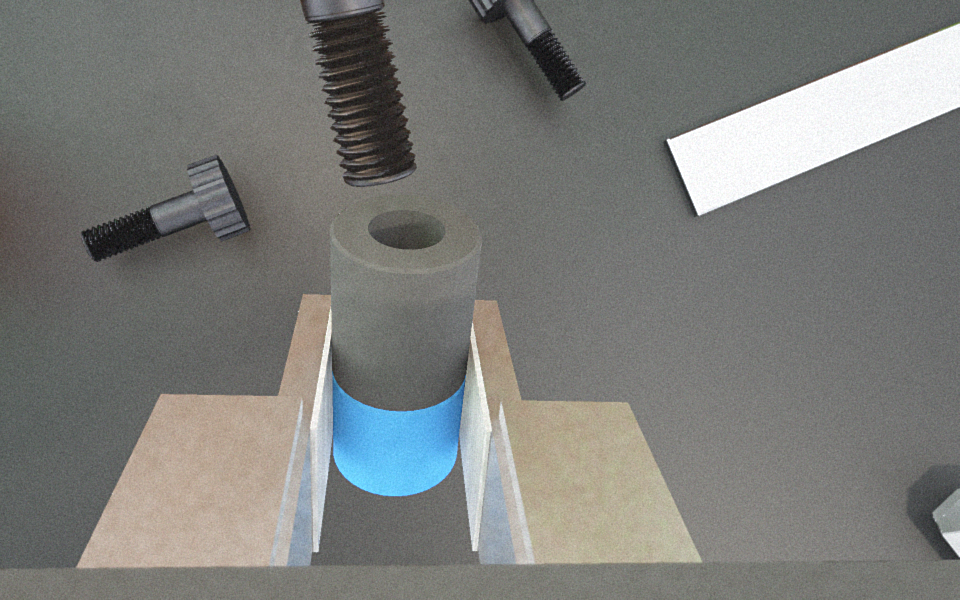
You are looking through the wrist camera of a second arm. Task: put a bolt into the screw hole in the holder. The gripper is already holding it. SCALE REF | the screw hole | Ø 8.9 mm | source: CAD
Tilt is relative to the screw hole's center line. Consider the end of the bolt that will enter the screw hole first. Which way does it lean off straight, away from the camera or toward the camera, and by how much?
Toward the camera, 11°
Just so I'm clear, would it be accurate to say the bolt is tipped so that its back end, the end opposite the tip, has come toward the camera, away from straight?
No
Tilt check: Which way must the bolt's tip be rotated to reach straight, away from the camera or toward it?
The tip must be rotated 11° away from the camera.
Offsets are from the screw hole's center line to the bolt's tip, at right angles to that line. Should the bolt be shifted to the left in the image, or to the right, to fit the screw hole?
It should be shifted to the right.
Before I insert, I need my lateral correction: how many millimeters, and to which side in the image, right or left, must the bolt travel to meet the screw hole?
3.1 mm, right
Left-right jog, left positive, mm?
-3.1 mm
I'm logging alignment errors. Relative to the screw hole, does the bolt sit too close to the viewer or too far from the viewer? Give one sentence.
It sits too close to the viewer.
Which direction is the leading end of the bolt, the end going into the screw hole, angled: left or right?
right
